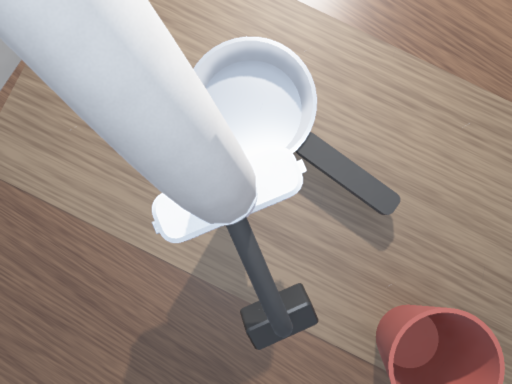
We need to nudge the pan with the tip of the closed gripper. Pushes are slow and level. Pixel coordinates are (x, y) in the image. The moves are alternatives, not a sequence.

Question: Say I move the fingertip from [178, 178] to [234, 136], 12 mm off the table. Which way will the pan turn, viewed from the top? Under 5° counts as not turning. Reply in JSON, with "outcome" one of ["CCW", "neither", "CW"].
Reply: {"outcome": "neither"}

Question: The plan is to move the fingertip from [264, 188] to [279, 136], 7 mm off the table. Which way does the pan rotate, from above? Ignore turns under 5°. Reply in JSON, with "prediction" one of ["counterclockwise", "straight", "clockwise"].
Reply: {"prediction": "counterclockwise"}

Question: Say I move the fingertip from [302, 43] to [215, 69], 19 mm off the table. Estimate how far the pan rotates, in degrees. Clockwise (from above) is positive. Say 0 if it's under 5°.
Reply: -40

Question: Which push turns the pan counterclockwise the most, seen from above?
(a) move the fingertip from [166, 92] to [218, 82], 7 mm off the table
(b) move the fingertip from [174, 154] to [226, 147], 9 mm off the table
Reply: (b)

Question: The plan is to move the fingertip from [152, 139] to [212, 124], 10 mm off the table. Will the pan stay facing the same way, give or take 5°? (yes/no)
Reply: yes

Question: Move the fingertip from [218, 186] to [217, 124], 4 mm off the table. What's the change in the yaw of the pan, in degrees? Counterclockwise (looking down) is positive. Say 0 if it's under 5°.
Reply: -31

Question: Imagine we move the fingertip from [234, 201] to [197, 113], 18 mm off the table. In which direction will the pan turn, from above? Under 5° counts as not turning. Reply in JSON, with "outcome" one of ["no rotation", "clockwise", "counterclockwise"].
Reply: {"outcome": "clockwise"}

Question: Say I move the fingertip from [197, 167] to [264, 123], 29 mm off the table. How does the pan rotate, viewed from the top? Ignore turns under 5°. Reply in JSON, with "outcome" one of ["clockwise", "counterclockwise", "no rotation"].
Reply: {"outcome": "counterclockwise"}

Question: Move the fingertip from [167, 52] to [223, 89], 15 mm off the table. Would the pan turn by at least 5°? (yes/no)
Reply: no

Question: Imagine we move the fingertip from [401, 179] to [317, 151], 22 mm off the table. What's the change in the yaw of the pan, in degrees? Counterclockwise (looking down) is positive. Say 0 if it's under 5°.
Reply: -14

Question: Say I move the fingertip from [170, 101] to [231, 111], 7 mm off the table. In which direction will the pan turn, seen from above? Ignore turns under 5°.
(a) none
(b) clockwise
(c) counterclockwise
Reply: a

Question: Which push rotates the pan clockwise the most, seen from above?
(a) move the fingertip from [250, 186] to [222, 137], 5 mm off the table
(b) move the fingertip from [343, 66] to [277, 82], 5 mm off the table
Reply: (a)
